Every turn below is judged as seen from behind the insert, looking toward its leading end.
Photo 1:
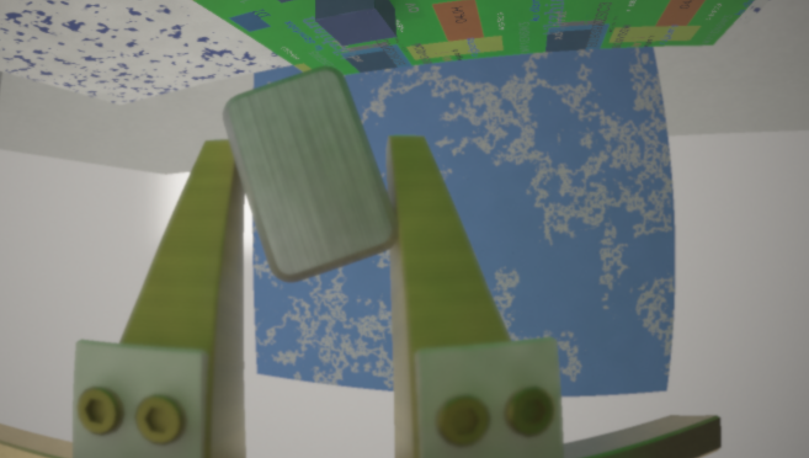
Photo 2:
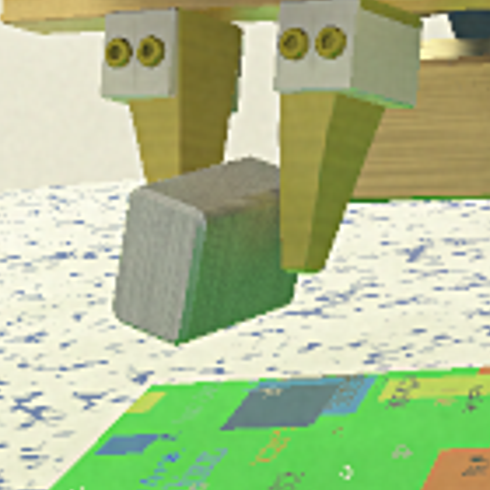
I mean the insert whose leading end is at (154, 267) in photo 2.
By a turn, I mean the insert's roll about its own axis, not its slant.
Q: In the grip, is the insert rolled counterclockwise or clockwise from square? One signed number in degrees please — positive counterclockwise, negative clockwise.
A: 18
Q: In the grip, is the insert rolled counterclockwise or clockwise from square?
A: counterclockwise
